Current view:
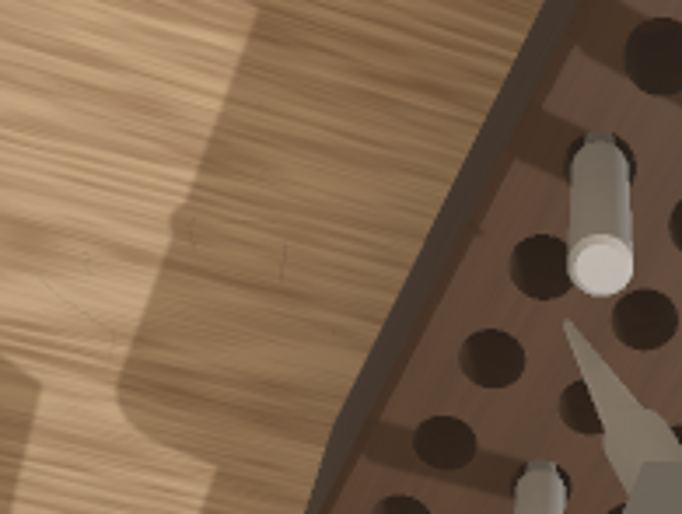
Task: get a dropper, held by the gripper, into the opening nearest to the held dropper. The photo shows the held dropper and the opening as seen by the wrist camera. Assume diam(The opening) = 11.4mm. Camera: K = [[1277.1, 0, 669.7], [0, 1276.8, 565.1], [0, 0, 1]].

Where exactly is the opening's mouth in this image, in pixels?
(543, 267)
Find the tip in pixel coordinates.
(566, 323)
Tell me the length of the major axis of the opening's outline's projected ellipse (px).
70 px
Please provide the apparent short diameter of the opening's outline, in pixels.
65 px
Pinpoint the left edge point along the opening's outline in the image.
(508, 265)
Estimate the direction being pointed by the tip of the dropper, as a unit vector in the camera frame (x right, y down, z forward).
[-0.31, -0.55, 0.78]
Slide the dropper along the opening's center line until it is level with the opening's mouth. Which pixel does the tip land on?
(568, 269)
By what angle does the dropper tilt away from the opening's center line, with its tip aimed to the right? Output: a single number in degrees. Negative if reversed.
-15
